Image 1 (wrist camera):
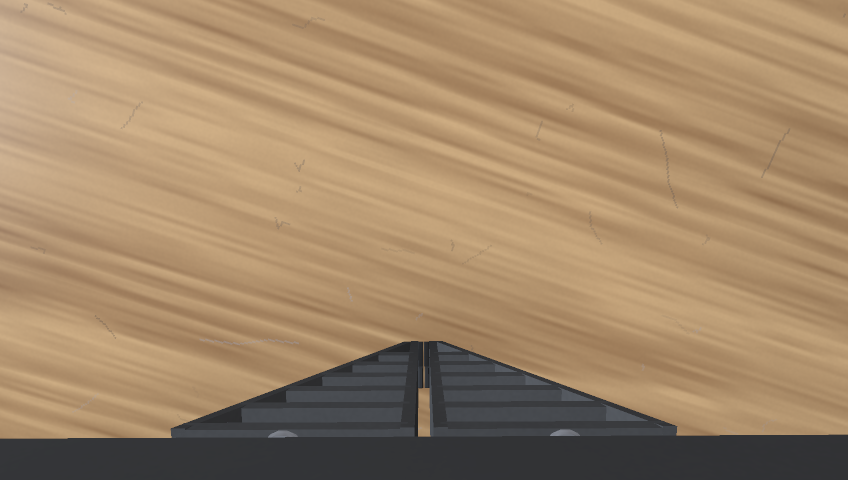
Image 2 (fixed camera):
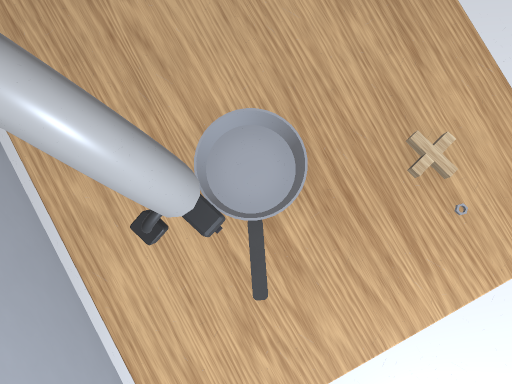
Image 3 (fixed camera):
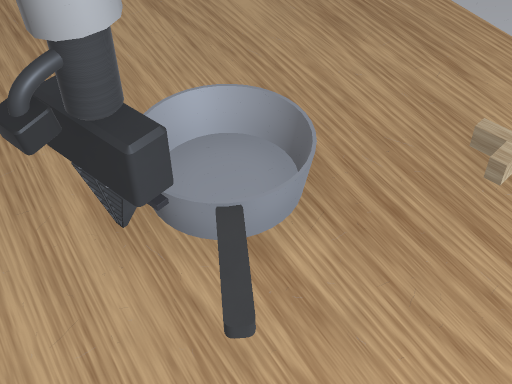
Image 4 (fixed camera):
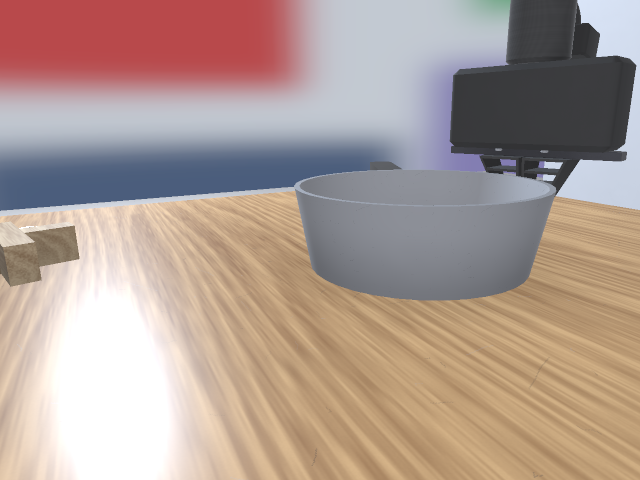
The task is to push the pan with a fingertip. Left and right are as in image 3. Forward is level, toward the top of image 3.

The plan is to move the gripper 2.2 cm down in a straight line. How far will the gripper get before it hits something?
About 0.4 cm
